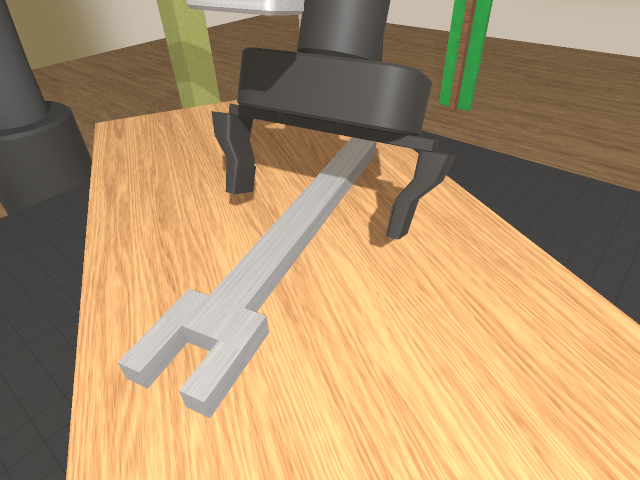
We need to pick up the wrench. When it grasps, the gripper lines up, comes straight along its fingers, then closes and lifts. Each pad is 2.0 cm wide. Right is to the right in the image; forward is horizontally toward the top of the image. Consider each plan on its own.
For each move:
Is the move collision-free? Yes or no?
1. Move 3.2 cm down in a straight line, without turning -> No
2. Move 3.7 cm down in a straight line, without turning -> No
